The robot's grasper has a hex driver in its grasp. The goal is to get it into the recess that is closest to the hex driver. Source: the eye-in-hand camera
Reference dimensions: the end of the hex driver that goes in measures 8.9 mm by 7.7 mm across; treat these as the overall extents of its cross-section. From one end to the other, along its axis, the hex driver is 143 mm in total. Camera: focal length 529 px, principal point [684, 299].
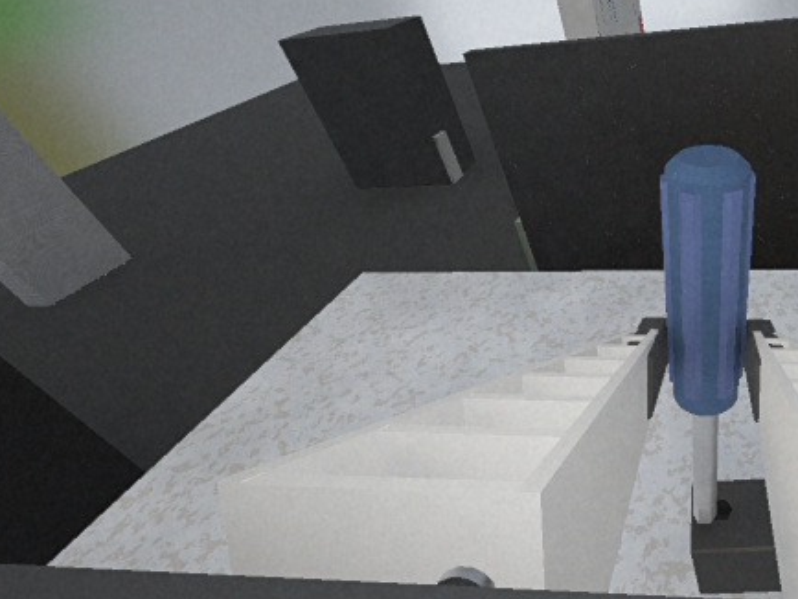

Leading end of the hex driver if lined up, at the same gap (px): [719, 503]
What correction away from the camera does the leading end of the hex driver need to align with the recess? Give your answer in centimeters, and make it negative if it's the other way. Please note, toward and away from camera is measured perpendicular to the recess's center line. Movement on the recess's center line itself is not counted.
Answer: 0.37
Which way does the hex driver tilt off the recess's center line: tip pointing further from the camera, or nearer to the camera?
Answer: Nearer
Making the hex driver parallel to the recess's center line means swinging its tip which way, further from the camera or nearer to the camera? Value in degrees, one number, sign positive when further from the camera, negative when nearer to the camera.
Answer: 2.3
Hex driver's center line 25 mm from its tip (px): [704, 474]
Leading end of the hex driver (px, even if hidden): [704, 515]
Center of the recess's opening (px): [720, 509]
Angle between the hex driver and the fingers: 65.6°
